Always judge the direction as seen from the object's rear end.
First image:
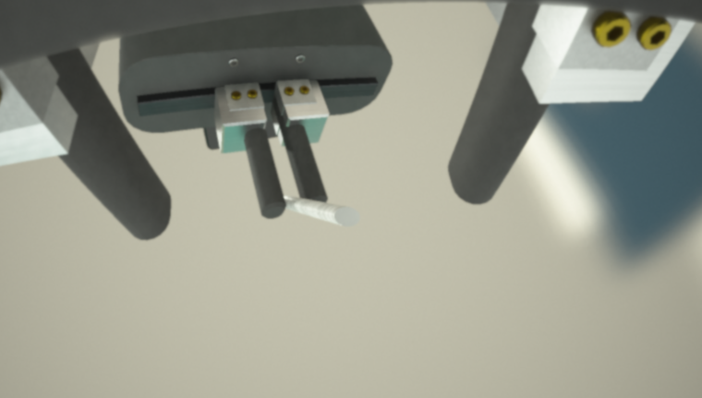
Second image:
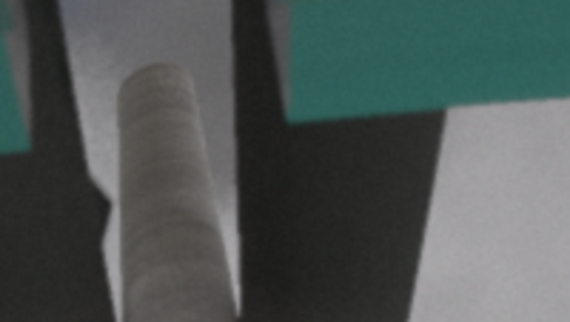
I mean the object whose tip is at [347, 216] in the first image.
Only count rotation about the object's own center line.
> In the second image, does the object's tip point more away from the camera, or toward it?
away
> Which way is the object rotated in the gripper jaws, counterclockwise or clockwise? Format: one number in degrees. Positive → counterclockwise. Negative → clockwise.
17.3
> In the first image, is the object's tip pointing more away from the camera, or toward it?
toward
